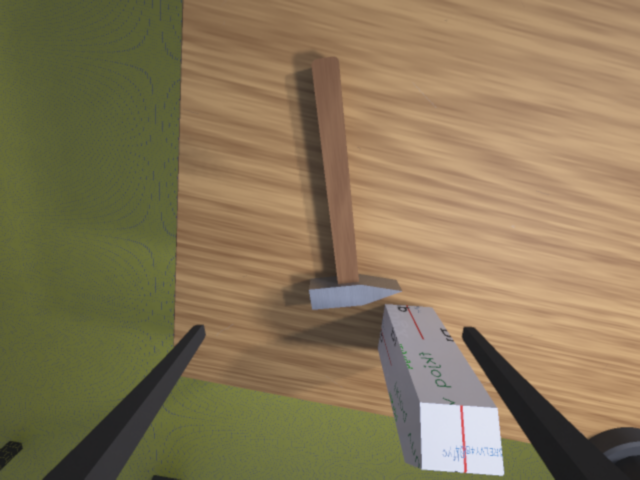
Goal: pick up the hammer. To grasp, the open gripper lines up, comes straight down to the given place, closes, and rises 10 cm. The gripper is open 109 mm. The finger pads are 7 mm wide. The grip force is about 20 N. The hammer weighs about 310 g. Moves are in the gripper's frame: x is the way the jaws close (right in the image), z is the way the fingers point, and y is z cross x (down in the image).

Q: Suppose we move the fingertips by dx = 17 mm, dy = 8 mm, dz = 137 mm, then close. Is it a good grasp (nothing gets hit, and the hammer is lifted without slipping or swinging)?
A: Yes
